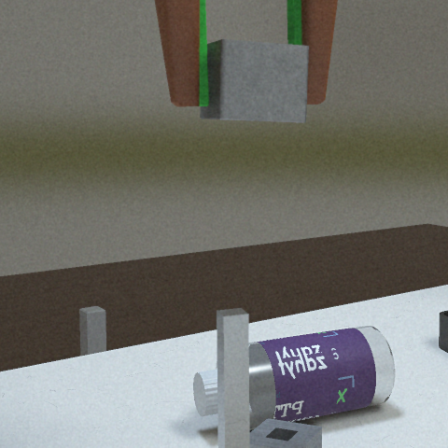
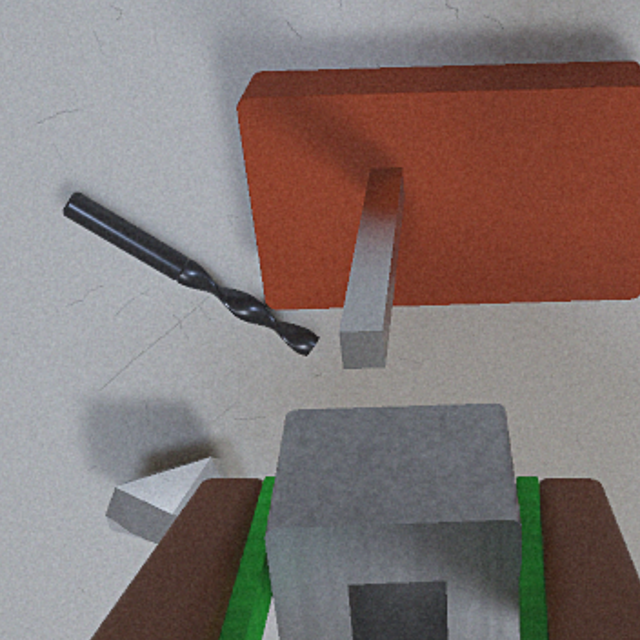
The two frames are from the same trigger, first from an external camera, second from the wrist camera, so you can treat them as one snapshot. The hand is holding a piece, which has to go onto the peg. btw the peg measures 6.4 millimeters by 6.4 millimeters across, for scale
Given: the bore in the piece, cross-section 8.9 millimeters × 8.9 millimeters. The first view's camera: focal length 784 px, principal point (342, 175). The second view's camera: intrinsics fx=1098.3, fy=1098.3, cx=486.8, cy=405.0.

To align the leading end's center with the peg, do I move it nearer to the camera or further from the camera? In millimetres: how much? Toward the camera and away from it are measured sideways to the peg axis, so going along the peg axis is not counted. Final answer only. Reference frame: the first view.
11.5 mm nearer
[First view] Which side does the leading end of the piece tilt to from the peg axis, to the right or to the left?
left
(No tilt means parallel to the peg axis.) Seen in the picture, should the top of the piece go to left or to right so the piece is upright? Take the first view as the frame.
left
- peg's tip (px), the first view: (232, 312)
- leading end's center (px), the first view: (251, 120)
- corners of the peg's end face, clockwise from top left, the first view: (216, 310), (240, 307), (248, 313), (223, 316)
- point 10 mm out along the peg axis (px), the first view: (232, 272)
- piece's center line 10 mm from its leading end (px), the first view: (252, 82)
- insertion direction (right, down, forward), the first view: [0.00, 1.00, 0.08]
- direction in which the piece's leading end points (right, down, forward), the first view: [-0.04, 1.00, 0.07]
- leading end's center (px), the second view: (400, 492)
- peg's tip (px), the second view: (362, 350)
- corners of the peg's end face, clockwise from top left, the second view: (338, 331), (382, 330), (385, 367), (343, 369)
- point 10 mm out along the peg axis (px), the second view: (357, 385)
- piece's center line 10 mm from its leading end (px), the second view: (399, 553)
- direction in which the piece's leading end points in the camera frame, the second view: [-0.06, -0.54, 0.84]
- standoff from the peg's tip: 47.6 mm
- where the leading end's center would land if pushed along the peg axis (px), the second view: (415, 291)
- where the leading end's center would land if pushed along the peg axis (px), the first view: (253, 300)
